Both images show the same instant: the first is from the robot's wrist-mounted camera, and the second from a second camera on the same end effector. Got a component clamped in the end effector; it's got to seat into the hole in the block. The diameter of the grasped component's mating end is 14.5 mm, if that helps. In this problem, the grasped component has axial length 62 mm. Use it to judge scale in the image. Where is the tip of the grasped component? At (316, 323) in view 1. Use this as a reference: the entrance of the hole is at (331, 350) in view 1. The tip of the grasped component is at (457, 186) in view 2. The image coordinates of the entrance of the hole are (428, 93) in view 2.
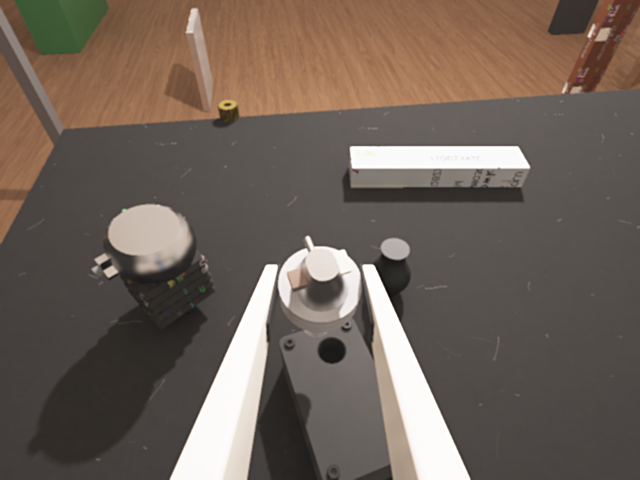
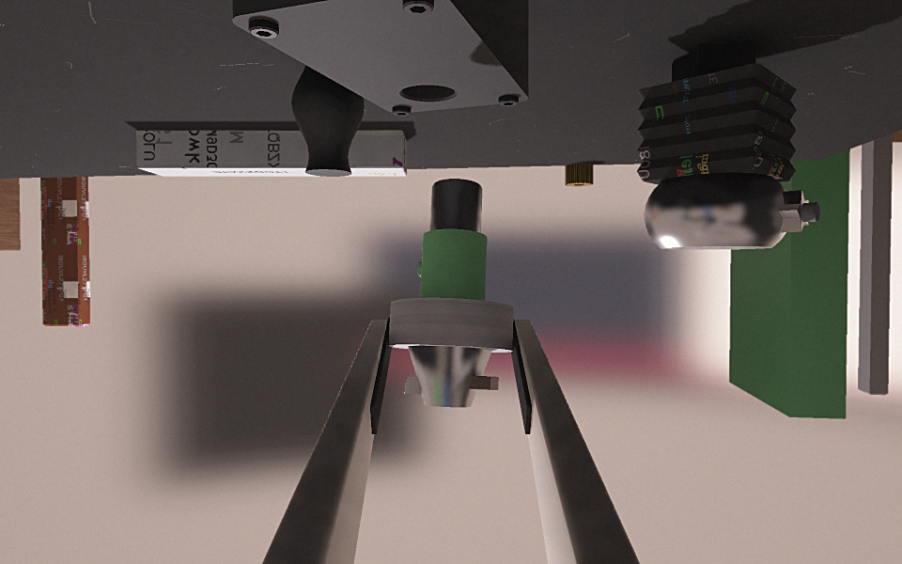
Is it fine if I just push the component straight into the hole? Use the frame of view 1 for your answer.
Not yet. Tilt the component's rear end 3° left and 10° away from the camera, pivoting on its tip. Move the component 8.2 mm right and 0.8 mm toward the camera. Then push it straight in.
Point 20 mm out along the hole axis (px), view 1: (332, 331)
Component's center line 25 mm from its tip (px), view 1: (318, 303)
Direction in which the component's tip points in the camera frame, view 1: [-0.04, 0.54, 0.84]
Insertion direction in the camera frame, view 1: [0.00, 0.68, 0.73]
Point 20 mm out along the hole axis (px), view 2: (428, 164)
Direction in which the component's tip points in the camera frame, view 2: [0.04, -0.99, 0.16]
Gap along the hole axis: 26.1 mm
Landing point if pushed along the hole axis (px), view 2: (457, 94)
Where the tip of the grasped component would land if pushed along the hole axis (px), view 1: (316, 348)

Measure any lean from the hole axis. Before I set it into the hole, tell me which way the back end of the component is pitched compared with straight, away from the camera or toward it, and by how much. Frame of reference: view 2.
Toward the camera by 10°

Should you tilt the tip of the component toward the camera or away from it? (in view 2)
toward
